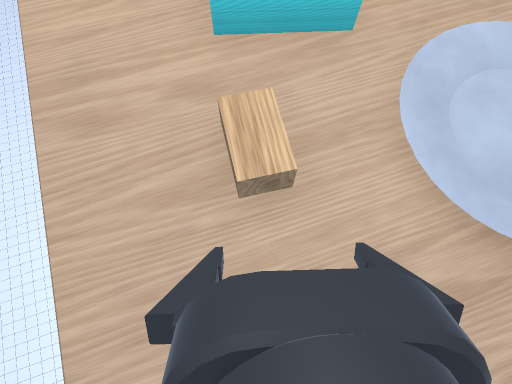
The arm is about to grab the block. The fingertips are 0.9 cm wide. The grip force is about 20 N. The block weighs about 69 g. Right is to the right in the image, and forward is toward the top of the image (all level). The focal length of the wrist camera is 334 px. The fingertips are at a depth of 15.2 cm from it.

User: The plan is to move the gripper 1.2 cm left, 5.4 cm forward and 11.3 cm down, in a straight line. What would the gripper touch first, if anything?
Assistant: The table
